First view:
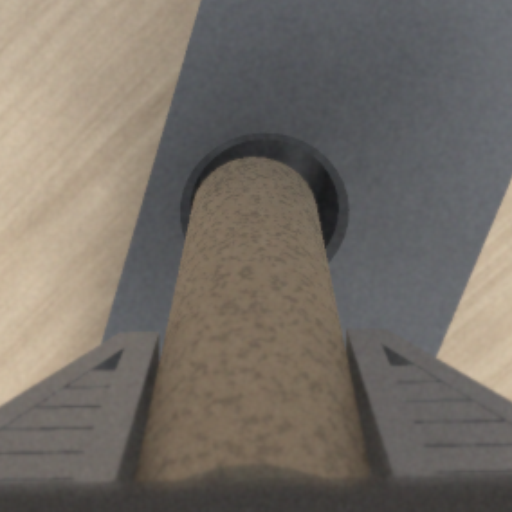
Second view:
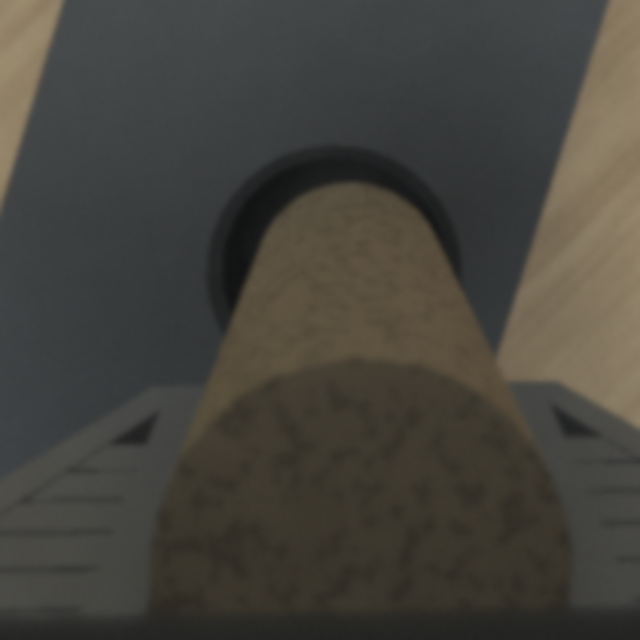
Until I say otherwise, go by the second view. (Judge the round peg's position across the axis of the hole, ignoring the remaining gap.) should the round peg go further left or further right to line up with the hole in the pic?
further left
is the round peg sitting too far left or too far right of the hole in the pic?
too far right
